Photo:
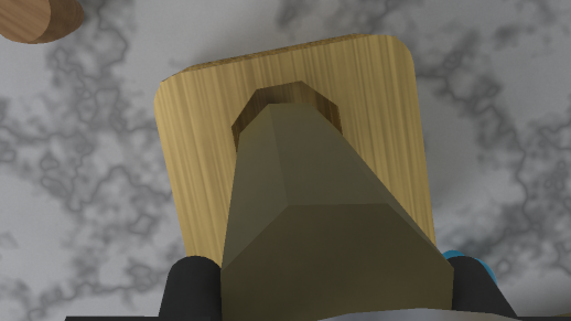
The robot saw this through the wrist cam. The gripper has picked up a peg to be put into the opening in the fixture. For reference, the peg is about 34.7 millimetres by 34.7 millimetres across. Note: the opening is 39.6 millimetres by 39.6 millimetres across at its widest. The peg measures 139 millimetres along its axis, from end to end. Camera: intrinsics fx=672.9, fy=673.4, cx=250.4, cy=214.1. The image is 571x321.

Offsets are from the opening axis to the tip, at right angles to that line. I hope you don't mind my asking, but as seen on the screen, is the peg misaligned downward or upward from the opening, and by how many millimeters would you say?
Downward, 3 mm
